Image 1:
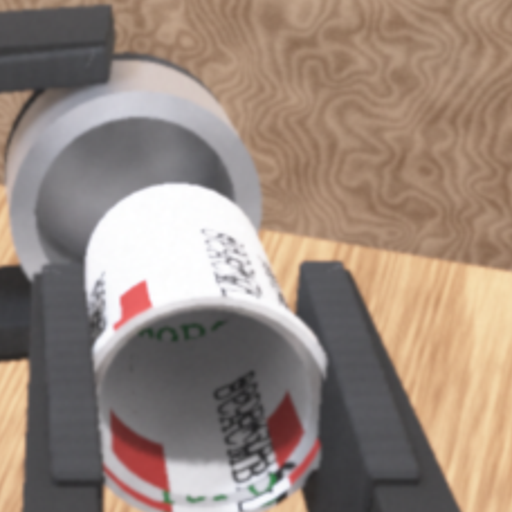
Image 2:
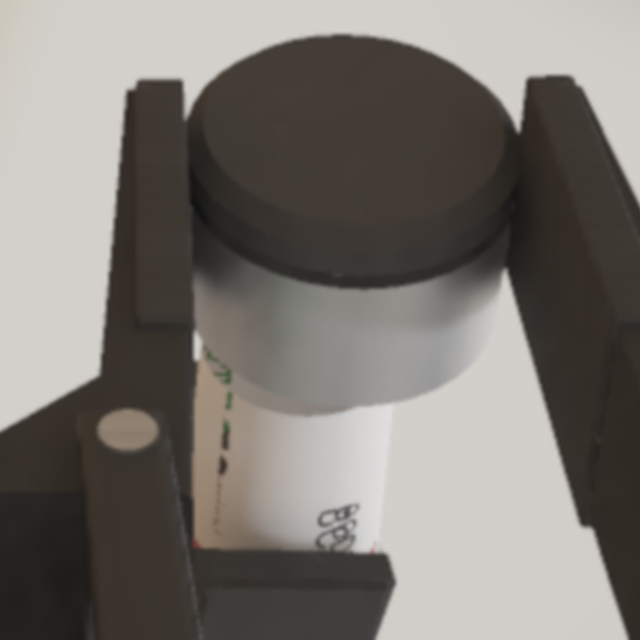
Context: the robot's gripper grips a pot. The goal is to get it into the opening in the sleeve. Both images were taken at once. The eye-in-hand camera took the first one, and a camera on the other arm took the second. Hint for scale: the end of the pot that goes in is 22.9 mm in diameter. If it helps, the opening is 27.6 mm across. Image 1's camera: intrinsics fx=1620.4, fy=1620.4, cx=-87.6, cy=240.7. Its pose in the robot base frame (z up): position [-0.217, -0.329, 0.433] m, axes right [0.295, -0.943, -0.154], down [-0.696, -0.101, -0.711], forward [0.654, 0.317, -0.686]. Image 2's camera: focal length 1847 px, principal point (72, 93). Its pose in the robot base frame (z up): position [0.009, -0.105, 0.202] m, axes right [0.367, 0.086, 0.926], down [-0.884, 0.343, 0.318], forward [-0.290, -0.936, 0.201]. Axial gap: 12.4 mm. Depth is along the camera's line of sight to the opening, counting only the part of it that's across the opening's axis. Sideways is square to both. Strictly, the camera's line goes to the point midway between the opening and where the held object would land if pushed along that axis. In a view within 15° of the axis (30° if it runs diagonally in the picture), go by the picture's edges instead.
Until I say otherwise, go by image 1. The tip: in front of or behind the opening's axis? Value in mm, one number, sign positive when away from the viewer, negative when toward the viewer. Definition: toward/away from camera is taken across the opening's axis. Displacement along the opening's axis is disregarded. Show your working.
Image 1: tip at (173, 266), opening at (135, 213)
Image 2: tip at (299, 345), opening at (338, 289)
Let g be the gap along the axis, d the offset away from image 1's camera, and s the offset to the right in image 1
s ≈ 2.4 mm
In image 1 it looks 8.2 mm out along the axis: 0.35 g + 0.94 d - 0.01 s = 8.2
In image 2 it looks 6.9 mm out along the axis: 0.71 g - 0.05 d - 0.7 s = 6.9
Solving: g = 12.4 mm, d = 4.1 mm
Answer: +4.1
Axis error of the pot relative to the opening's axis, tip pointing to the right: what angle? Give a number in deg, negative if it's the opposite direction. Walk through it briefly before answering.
Tip at (173, 266)
30 mm back along its center line: (196, 370)
If it were straight, that would be at (207, 361)
The difference has a component of 13.5 px to the left
At about 8.87 px/mm, that's 13.5 / 8.87 = 1.5 mm
Its back end leans asin(1.5 / 30) = 3° that way, so its tip points to the right
Answer: +3
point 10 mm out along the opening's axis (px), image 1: (143, 238)
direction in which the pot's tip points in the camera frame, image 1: [0.06, -0.38, 0.92]
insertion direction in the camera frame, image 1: [0.02, -0.35, 0.94]
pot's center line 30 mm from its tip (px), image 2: (280, 517)
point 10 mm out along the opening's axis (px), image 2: (333, 351)
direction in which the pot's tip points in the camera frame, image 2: [0.00, -0.81, -0.59]
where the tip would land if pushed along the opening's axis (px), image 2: (304, 268)
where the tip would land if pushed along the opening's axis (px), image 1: (161, 234)
